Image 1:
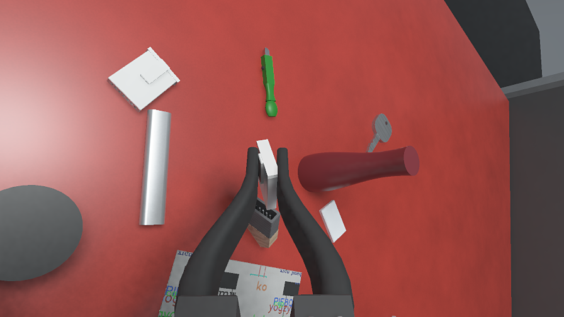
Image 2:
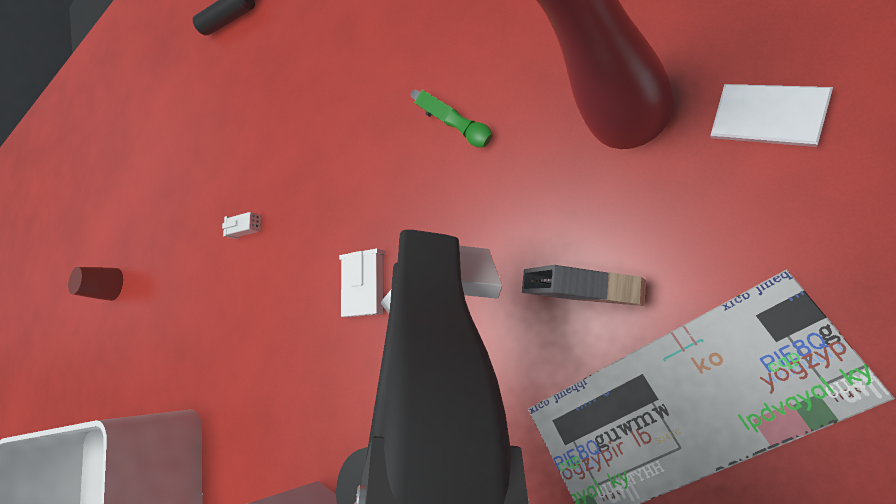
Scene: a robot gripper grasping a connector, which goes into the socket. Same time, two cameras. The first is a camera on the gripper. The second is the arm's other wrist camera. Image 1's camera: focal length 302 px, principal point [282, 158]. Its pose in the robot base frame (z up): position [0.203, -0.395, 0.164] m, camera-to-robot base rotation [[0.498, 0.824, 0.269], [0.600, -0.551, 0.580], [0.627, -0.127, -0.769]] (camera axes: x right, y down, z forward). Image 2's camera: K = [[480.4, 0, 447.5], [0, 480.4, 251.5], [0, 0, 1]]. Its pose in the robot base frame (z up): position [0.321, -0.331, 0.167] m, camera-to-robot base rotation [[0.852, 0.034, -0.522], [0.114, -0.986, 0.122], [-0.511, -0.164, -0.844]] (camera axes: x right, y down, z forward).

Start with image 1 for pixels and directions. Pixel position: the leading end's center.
[266, 193]
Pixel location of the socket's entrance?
[259, 206]
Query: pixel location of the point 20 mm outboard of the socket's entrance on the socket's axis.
[261, 185]
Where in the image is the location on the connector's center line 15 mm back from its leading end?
[267, 175]
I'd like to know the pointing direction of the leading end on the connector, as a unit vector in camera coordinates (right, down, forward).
[-0.05, 0.67, 0.74]
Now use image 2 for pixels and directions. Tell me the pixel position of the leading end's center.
[493, 272]
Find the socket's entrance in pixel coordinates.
[537, 279]
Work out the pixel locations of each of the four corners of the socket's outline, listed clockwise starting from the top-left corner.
[525, 272], [552, 269], [551, 287], [523, 288]
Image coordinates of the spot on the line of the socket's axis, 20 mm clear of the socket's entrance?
[478, 271]
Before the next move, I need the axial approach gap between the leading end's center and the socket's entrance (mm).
16.2
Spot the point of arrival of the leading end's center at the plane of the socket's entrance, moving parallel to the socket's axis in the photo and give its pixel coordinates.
[542, 279]
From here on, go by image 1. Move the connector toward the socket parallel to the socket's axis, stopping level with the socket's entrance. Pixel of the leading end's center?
[265, 210]
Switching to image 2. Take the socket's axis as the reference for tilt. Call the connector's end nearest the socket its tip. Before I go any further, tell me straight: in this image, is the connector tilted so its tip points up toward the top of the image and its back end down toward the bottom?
Yes
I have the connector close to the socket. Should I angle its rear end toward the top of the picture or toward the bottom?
Top
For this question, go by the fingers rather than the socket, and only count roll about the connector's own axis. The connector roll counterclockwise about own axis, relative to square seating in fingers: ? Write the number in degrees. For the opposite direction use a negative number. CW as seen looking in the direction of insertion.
15
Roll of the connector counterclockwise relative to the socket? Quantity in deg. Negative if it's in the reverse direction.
-37
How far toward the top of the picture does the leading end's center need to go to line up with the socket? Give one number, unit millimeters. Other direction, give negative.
-0.4
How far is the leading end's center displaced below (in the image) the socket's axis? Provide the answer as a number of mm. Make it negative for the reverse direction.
-0.4
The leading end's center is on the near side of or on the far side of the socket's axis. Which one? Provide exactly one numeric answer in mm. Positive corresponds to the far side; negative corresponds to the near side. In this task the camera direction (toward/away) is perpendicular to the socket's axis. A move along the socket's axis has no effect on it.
-3.8
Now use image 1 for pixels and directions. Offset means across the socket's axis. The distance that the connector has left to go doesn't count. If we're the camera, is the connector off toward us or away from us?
toward us
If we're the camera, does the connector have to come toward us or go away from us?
away from us
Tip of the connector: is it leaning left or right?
Right.
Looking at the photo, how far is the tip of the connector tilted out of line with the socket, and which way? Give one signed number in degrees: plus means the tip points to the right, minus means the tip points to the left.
2°
